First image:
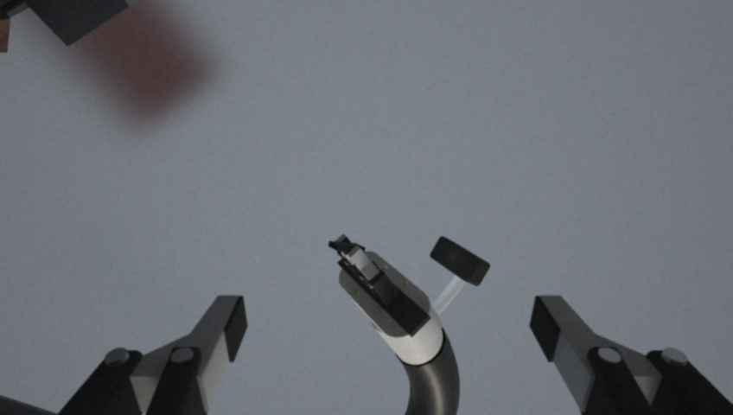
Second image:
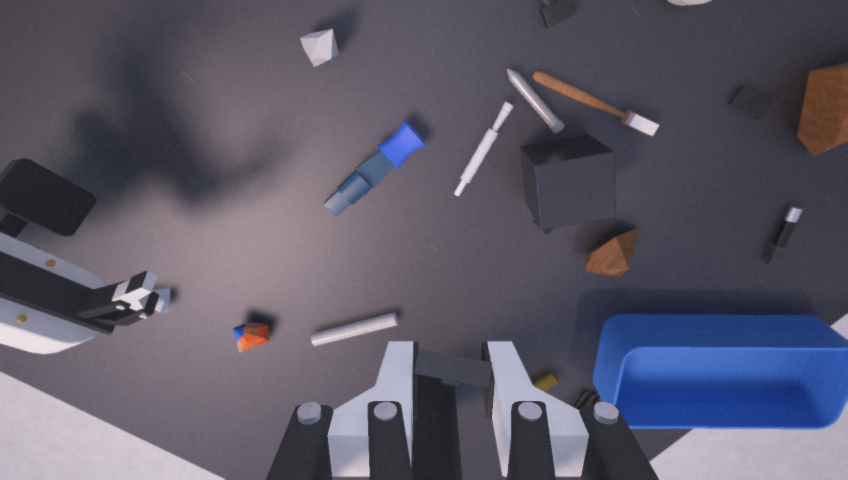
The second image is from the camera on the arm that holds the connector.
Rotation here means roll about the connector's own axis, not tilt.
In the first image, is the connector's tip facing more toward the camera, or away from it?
toward

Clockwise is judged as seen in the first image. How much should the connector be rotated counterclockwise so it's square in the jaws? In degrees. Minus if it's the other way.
-10
